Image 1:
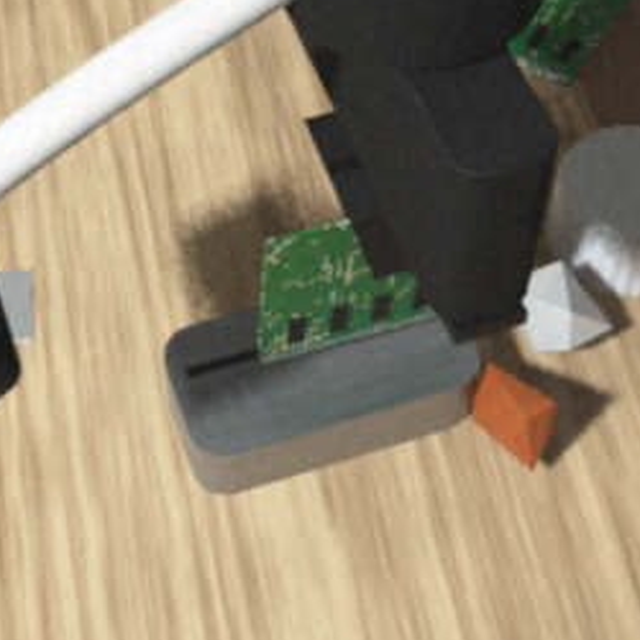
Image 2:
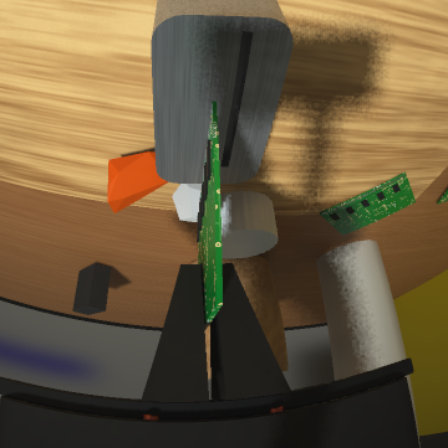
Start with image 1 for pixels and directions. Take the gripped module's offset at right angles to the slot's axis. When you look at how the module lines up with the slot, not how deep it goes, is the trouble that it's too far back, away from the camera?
No

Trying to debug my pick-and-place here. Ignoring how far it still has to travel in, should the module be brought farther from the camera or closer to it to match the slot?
Farther

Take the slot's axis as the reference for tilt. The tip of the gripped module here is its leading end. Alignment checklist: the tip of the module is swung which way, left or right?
left

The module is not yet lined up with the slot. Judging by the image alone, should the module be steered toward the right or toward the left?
Toward the left

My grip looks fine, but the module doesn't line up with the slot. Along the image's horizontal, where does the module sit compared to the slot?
To the right of it.
